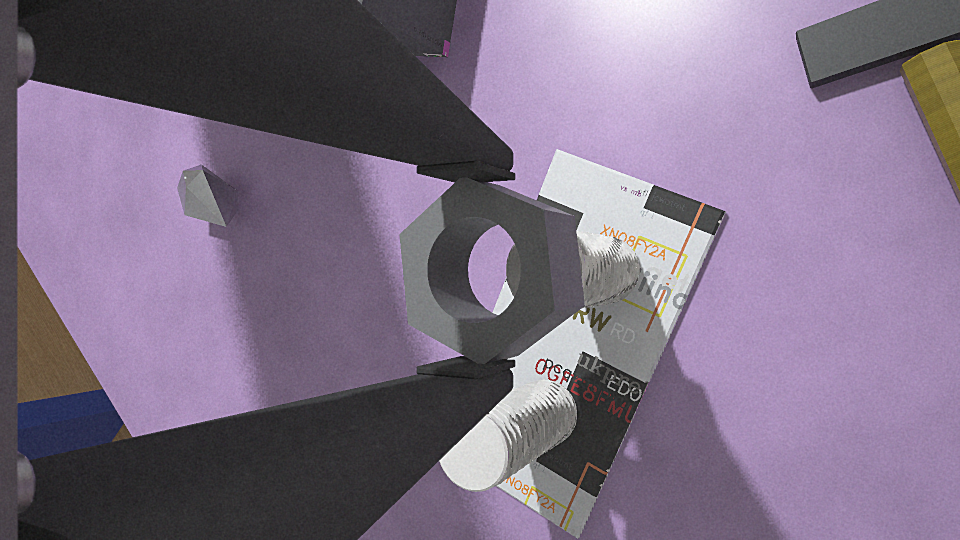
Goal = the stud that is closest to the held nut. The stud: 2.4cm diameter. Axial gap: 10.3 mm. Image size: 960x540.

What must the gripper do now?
Move the held nut 0.0053 m towards the camera. Then guide it straight on.

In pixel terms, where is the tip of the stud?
[543, 269]

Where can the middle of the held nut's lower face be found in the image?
[509, 270]

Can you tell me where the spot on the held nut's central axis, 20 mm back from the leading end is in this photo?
[473, 270]

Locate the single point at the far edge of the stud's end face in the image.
[506, 270]

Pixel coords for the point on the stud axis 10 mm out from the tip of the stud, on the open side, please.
[528, 270]

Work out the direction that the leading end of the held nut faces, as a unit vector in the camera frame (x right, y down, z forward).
[0.47, 0.00, 0.89]

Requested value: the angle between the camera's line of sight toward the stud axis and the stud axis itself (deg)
22 deg

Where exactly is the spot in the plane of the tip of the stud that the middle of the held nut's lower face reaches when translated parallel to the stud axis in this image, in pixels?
[525, 269]

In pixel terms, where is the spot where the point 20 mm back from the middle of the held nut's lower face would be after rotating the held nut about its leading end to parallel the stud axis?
[473, 270]
